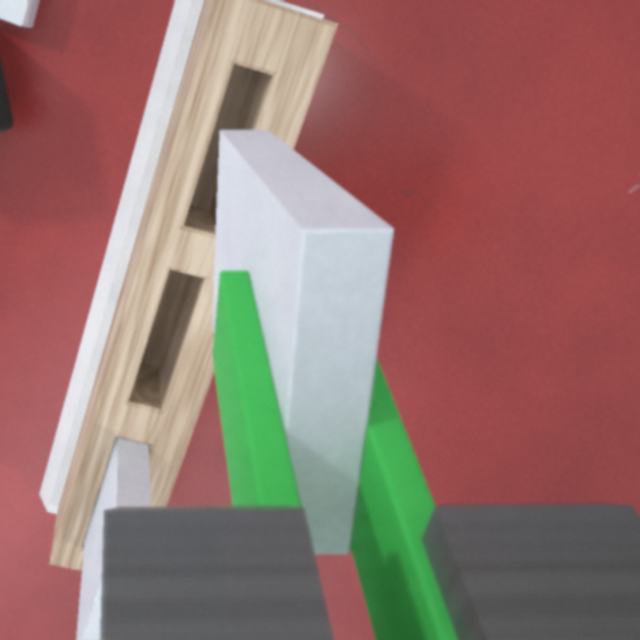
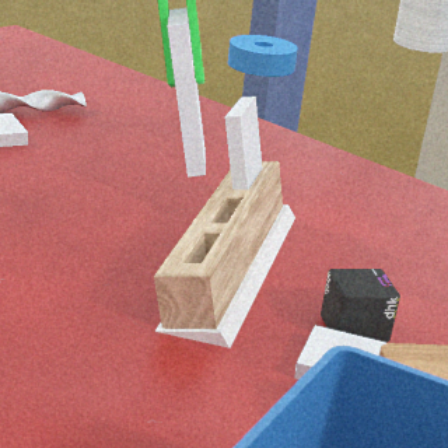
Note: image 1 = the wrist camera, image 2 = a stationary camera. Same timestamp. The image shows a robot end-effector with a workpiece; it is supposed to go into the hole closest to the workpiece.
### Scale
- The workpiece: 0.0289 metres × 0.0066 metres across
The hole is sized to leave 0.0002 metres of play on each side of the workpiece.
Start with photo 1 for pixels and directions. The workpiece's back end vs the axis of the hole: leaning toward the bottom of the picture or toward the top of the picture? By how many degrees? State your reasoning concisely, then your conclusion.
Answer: Tip at [238, 233]
50 mm back along its center line: [324, 399]
If it were straight, that would be at [324, 399]
The difference has a component of 0.0 px toward the bottom of the picture
At about 11.04 px/mm, that's 0.0 / 11.04 = 0.0 mm
Its back end leans asin(0.0 / 50) = 0° that way
Final answer: 0°

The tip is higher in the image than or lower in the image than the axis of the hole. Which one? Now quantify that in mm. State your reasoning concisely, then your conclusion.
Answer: Tip at [238, 233], hole at [226, 153]
Gap along the axis ≈ 29.8 mm
Pushed straight in, it lands at [215, 189]
Its miss has a component of 35.6 px toward the bottom of the picture
Scale that way ≈ 5.61 px/mm
Offset = 35.6 / 5.61 = 6.3 mm
Final answer: lower, 6.3 mm

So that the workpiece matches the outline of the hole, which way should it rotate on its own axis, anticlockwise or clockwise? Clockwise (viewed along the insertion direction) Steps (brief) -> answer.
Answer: Across its tip, its midline runs from [215, 233] to [261, 233]
Matched to the hole, that would run from [216, 227] to [260, 239]
So it's rolled about 16° anticlockwise
Final answer: clockwise
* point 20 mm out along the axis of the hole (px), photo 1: [243, 175]
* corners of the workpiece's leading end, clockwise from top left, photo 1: [219, 130], [268, 130], [255, 326], [211, 326]
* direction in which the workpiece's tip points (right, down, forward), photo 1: [-0.02, -0.38, 0.92]
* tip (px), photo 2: [196, 163]
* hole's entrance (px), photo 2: [202, 246]
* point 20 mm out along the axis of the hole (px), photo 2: [195, 195]
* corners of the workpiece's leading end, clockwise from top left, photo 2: [188, 152], [205, 150], [206, 175], [187, 177]
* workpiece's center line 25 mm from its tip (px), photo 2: [188, 94]
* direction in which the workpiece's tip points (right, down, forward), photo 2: [0.12, 0.85, 0.52]
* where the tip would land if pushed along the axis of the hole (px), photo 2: [206, 239]
